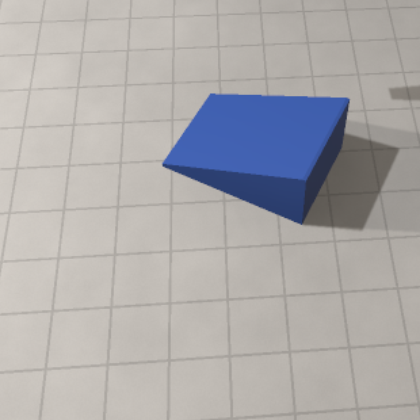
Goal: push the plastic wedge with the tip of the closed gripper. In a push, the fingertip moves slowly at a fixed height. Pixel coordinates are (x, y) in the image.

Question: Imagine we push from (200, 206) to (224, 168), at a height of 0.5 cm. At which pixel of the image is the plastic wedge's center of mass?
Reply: (273, 149)

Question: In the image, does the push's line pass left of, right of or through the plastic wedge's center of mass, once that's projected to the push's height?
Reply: Left of it

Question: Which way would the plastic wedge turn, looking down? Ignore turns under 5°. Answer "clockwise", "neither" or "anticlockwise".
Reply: clockwise
